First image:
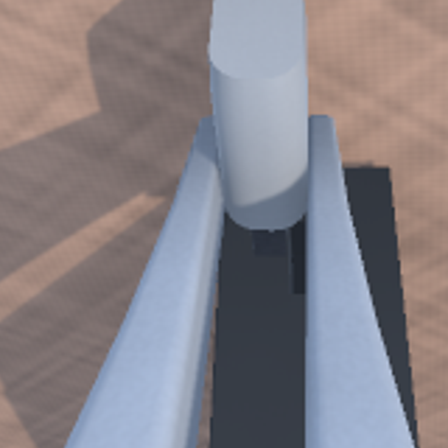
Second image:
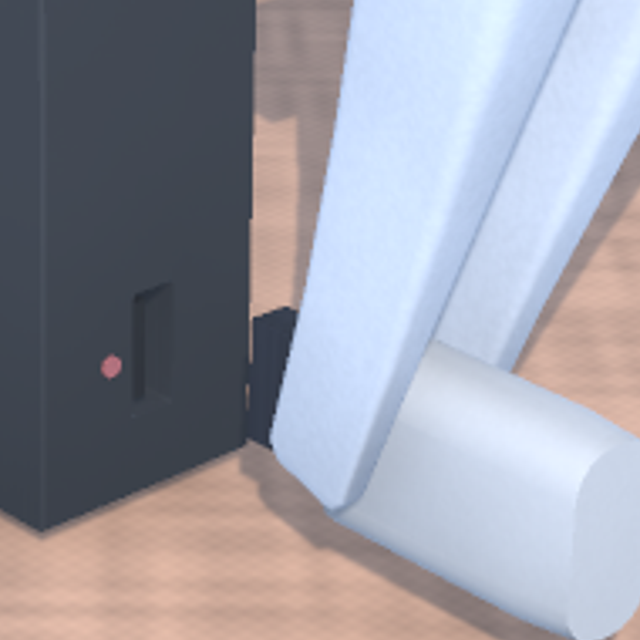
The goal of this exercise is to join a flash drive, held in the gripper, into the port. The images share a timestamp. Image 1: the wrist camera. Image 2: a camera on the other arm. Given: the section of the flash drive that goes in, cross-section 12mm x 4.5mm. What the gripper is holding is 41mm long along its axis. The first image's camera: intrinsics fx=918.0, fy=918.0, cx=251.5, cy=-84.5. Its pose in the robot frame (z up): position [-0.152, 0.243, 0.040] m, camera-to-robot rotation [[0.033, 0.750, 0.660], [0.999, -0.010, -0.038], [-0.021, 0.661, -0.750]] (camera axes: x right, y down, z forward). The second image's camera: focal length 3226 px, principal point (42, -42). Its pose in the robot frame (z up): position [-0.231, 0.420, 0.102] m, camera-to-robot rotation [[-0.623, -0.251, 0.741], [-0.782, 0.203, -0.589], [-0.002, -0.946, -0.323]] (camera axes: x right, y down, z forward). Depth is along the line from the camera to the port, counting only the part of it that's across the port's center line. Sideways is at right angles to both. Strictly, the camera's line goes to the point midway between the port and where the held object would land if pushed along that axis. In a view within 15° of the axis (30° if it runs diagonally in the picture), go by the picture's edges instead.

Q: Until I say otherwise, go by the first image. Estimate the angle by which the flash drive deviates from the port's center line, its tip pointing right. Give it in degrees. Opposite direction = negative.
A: -1
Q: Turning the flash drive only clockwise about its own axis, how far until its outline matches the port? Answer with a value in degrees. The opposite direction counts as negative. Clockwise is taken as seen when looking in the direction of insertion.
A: -1
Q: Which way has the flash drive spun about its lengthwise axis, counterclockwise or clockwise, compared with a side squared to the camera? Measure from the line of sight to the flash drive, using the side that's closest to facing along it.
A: Clockwise
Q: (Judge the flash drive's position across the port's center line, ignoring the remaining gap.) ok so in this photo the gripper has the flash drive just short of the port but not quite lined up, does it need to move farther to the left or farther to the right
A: farther to the right
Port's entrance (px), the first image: (306, 252)
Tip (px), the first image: (271, 216)
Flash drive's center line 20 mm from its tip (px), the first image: (265, 129)
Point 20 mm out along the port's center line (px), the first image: (301, 174)
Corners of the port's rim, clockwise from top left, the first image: (288, 213), (321, 213), (324, 294), (289, 294)
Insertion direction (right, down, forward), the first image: [0.07, 0.75, 0.66]
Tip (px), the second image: (265, 371)
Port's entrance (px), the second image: (152, 349)
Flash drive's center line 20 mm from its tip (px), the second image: (426, 451)
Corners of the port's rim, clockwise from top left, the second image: (133, 294), (173, 279), (172, 402), (132, 419)
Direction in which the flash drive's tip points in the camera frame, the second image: [-0.64, -0.25, 0.73]
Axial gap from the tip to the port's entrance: 10.2 mm
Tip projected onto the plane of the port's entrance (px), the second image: (188, 334)
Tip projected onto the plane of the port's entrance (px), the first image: (275, 253)
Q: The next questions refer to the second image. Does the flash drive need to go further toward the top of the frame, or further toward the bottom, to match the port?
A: Further toward the bottom
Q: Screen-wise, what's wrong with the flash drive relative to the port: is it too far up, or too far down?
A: It's too far up on the screen.
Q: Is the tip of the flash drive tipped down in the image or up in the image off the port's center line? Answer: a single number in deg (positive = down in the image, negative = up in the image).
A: -1
